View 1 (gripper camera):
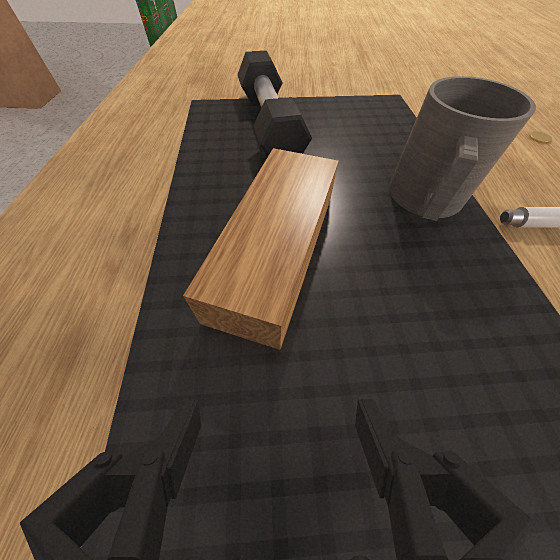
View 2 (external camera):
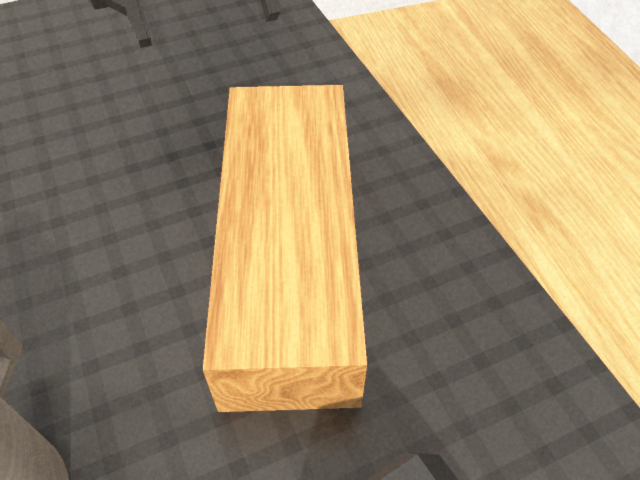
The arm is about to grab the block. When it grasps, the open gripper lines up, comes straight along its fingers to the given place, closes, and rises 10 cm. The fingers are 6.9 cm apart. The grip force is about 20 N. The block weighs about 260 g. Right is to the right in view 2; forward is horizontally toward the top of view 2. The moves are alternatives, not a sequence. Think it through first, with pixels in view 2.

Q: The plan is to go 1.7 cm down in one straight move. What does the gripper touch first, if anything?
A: Path of the gripper's tip: (210, 29) to (215, 54)
Height above the table: 5.0 cm to 3.3 cm
Nothing is in the way.
Answer: Nothing

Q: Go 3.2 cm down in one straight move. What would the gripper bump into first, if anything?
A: Path of the gripper's tip: (210, 29) to (218, 75)
Height above the table: 5.0 cm to 1.8 cm
Nothing is in the way.
Answer: Nothing
